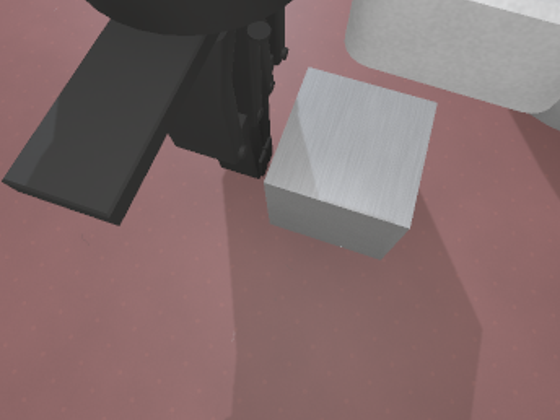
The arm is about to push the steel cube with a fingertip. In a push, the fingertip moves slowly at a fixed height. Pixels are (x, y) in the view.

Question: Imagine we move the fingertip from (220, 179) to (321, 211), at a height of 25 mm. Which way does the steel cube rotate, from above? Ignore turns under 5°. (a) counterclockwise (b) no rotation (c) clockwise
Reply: a
